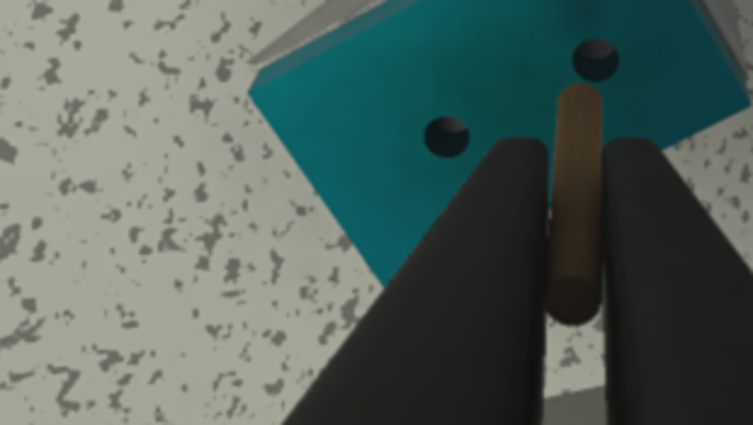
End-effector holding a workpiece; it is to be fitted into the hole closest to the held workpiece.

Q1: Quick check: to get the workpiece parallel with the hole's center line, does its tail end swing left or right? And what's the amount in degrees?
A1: right, 1°
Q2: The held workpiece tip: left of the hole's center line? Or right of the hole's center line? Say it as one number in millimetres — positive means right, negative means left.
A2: -1.5
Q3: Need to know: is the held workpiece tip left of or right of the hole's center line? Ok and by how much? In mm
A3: left, 1.5 mm
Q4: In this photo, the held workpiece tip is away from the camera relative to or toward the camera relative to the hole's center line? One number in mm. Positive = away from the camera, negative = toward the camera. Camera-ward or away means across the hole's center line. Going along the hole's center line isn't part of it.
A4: -0.1
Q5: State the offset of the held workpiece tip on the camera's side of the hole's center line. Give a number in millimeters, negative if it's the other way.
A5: 0.1
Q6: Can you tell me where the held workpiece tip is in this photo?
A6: (580, 103)
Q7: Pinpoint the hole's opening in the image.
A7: (595, 60)
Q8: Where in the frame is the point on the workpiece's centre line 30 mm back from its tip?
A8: (573, 285)
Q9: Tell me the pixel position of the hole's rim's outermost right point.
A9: (619, 60)
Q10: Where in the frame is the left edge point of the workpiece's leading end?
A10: (557, 102)
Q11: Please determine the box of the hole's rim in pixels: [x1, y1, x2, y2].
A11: [571, 38, 619, 81]
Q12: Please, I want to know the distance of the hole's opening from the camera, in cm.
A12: 14.3 cm
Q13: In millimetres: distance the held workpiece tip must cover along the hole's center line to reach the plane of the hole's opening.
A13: 9.8 mm
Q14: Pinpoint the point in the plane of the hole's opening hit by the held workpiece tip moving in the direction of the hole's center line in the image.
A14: (580, 59)
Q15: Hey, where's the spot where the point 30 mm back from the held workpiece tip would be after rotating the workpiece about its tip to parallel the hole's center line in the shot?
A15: (577, 285)
